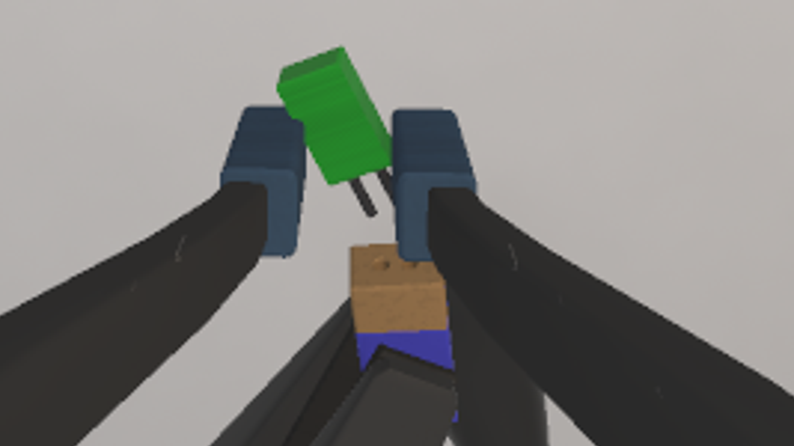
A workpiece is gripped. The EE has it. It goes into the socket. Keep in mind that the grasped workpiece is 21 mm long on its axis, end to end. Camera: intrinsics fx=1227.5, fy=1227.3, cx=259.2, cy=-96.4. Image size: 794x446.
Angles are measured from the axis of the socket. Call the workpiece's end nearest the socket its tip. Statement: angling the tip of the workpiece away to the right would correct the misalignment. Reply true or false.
false
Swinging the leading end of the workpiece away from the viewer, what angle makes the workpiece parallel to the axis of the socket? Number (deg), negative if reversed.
9
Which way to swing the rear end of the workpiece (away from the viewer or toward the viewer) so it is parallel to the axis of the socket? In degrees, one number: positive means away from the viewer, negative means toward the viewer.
-9
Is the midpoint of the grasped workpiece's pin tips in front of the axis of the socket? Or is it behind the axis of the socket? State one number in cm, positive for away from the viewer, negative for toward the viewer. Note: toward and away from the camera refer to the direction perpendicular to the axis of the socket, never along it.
-0.3
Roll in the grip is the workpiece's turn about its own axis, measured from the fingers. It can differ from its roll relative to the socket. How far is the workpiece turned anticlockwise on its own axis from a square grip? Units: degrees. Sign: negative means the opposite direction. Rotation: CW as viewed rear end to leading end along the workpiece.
-5
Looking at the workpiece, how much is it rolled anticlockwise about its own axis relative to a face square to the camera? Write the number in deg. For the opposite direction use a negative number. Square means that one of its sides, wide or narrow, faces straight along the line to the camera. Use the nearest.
-20
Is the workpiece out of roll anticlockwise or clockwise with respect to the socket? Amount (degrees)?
Clockwise, 3 deg
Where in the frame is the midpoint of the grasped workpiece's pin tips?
(385, 209)
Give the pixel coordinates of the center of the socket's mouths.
(395, 263)
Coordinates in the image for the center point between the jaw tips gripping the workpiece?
(348, 143)
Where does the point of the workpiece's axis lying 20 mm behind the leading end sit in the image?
(311, 70)
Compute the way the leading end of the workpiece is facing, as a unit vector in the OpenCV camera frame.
[0.45, 0.85, 0.26]
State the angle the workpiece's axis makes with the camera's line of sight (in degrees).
60 deg
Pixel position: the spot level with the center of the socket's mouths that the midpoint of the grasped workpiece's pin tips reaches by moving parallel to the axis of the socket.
(394, 281)
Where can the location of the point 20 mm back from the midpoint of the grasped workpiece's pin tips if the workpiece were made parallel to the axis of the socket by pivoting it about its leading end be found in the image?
(367, 69)
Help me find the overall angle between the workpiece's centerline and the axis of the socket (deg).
21 deg
